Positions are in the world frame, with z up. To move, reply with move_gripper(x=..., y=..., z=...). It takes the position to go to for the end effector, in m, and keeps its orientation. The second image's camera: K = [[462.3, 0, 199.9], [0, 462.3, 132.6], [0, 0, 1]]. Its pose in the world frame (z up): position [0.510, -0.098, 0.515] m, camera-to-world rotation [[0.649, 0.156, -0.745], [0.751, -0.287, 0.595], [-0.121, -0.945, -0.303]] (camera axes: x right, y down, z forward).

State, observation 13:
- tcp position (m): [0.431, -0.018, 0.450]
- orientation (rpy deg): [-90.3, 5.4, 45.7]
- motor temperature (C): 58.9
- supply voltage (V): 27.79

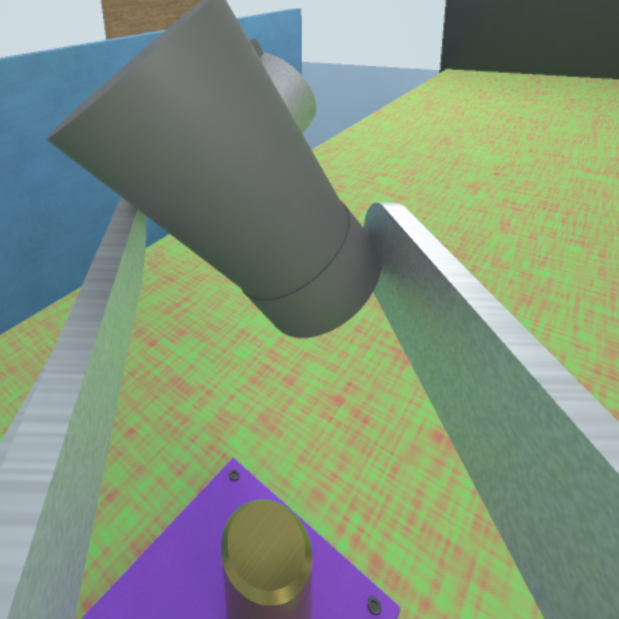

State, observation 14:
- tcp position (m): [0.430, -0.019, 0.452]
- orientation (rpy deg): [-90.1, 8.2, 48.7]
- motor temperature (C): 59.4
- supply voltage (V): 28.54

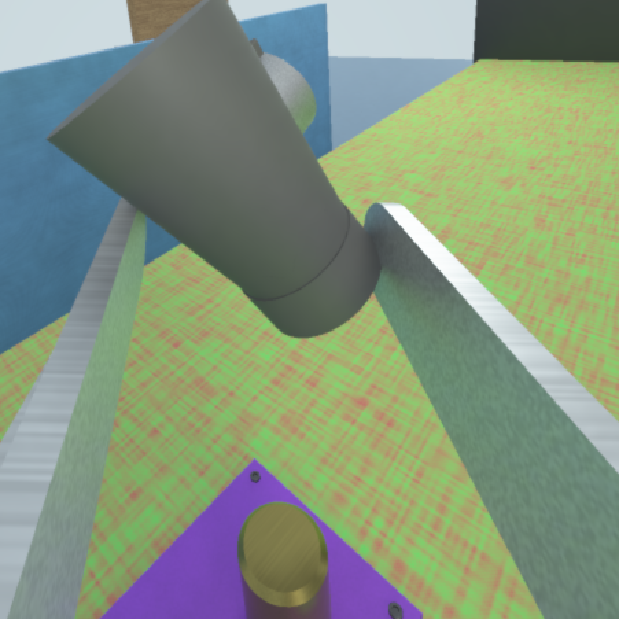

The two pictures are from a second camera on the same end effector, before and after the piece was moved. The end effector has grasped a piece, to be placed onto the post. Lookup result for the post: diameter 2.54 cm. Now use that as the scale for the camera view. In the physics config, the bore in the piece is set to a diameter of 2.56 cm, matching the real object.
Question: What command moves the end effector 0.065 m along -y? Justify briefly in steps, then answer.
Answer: Now at [0.430, -0.019, 0.452]
Move by [0.000, -0.065, 0.000]
x: 0.430 + 0.000 = 0.430
y: -0.019 - 0.065 = -0.084
z: 0.452 + 0.000 = 0.452
=> move_gripper(x=0.430, y=-0.084, z=0.452)
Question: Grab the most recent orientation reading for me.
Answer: [-90.1, 8.2, 48.7]
